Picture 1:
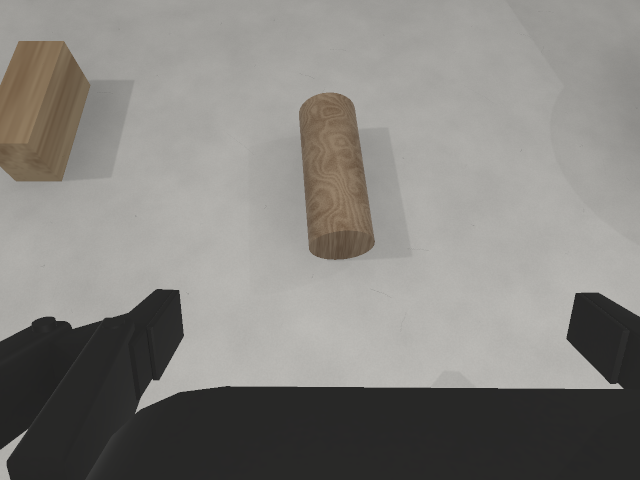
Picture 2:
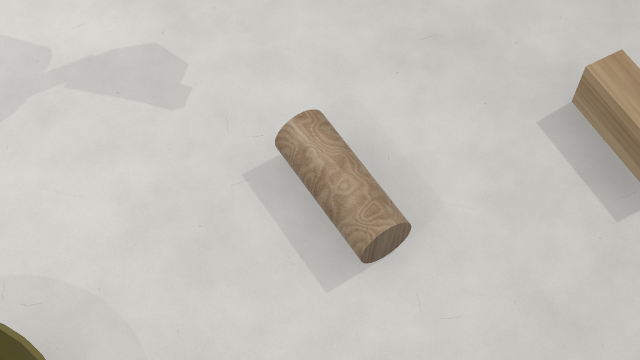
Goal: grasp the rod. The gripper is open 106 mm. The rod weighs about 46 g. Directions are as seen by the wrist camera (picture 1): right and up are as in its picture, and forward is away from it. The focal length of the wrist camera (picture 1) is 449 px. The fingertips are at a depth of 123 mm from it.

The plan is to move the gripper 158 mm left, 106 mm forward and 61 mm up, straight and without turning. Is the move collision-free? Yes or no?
Yes
